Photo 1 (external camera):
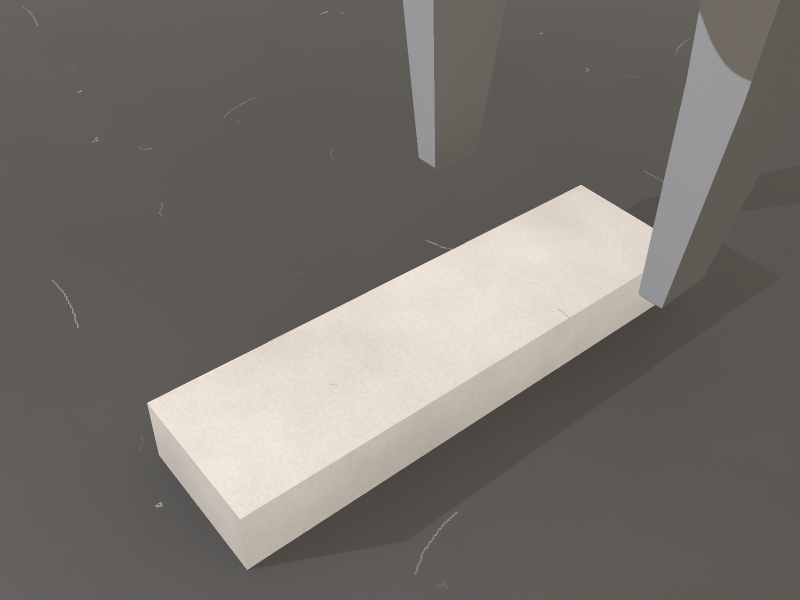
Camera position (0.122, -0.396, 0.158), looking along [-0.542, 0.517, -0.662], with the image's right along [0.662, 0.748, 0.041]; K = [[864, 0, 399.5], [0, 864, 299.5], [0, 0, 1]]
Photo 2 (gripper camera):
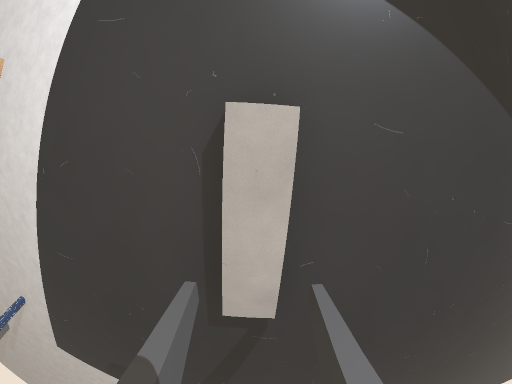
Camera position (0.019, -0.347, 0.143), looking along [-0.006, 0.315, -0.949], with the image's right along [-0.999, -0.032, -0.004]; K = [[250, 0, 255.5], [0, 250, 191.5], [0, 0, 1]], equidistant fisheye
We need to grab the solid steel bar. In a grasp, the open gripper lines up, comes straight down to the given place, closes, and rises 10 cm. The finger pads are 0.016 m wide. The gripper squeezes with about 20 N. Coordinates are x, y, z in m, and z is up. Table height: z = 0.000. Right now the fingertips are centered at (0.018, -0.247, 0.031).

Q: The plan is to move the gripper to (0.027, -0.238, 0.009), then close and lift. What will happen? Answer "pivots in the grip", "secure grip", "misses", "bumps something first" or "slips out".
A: pivots in the grip

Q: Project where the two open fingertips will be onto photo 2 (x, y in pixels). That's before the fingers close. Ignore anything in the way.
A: (192, 278) and (288, 281)

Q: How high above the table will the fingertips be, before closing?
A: 0.009 m

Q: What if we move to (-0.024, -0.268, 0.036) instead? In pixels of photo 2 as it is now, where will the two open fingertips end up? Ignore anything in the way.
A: (270, 272) and (383, 267)
